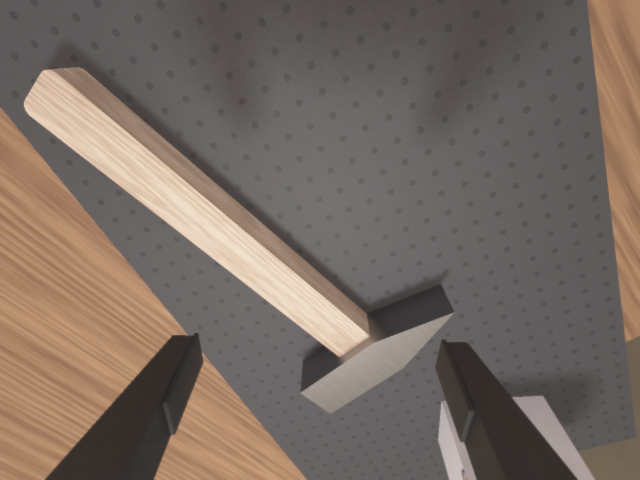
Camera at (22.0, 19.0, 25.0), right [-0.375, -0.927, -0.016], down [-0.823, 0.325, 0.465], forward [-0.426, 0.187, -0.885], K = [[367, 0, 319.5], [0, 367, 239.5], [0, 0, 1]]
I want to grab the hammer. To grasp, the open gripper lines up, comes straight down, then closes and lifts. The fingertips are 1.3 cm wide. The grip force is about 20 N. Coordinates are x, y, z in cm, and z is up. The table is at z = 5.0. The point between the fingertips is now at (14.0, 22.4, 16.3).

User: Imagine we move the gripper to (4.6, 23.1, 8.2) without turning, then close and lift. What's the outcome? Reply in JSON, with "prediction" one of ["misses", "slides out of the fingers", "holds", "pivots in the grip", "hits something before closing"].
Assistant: {"prediction": "misses"}

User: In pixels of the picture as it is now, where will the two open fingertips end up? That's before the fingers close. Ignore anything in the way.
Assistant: (307, 362) and (428, 365)

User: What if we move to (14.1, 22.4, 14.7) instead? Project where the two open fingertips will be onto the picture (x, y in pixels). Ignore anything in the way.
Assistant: (213, 315) and (425, 320)

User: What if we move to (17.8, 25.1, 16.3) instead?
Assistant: (54, 283) and (314, 289)
